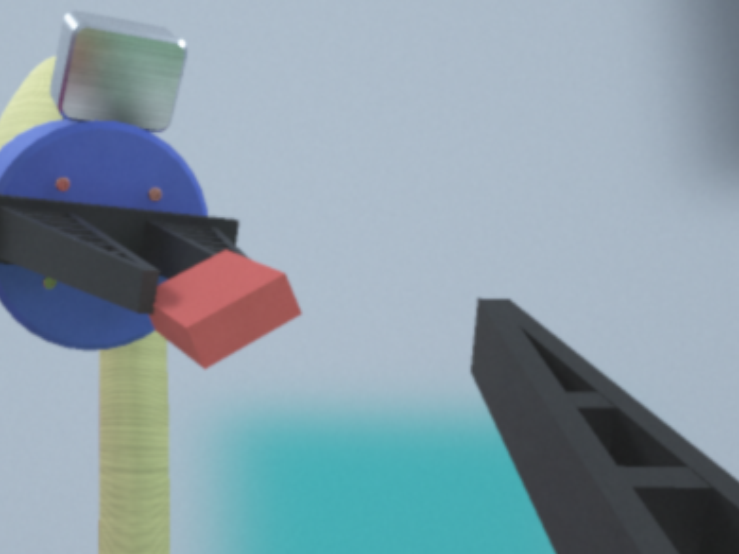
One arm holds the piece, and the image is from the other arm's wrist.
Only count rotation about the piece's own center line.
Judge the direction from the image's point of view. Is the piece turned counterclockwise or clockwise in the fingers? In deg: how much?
31.8° counterclockwise
